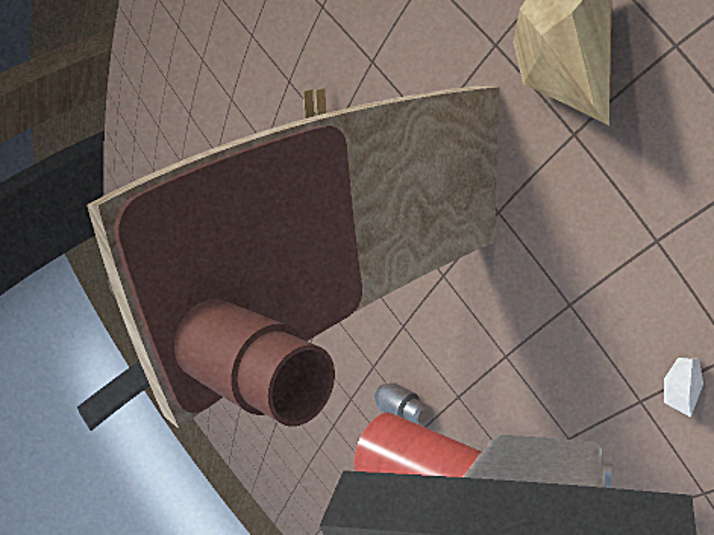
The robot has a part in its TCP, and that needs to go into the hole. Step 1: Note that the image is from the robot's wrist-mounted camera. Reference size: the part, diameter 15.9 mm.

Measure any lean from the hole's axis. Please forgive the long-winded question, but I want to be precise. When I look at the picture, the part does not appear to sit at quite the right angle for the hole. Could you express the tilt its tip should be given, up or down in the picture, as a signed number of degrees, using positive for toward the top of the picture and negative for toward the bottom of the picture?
+3°
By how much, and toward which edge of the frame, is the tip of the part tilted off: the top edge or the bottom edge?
3° toward the bottom edge
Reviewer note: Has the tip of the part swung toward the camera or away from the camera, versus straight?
The tip has swung 7° toward the camera.
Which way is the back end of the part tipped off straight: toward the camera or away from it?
The back end is tipped away from the camera.
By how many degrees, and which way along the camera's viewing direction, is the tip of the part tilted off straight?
7° toward the camera
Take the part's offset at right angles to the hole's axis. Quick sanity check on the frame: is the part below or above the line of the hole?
Below
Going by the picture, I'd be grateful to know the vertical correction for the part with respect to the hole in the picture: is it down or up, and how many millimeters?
Up, 4.4 mm
